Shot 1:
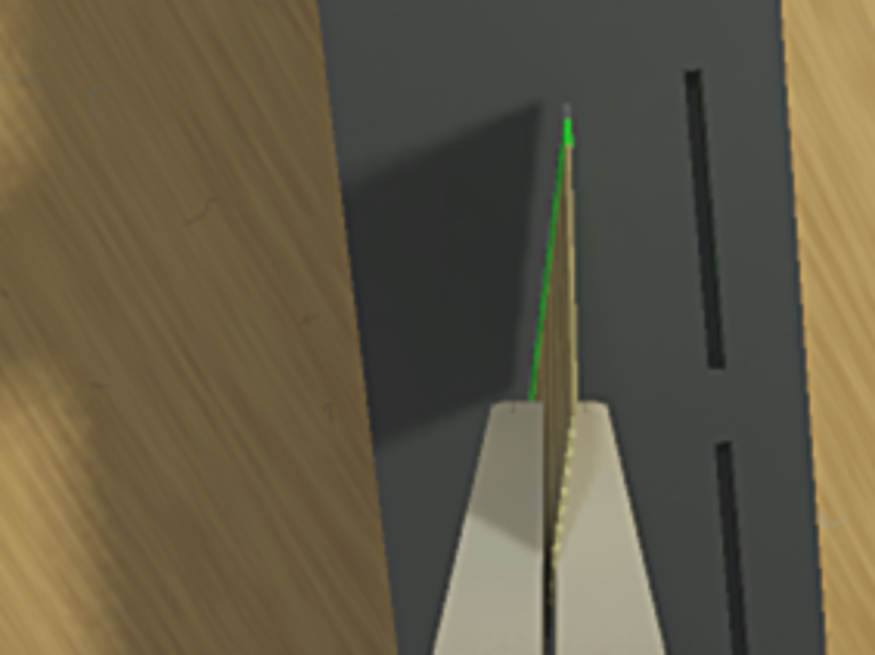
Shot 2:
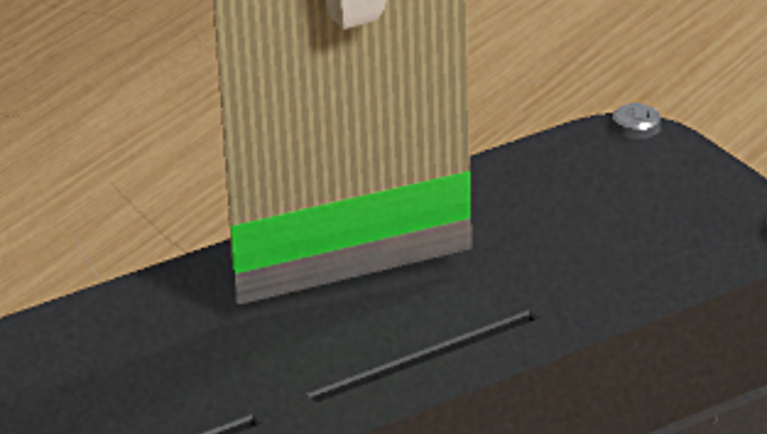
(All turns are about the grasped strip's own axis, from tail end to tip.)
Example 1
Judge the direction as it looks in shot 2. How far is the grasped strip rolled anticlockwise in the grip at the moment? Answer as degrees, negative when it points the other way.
-6.6

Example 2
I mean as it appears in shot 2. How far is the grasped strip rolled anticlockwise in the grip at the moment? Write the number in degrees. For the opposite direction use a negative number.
-6.6

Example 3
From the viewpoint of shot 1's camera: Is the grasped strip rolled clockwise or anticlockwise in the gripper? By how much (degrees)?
clockwise, 6.6°
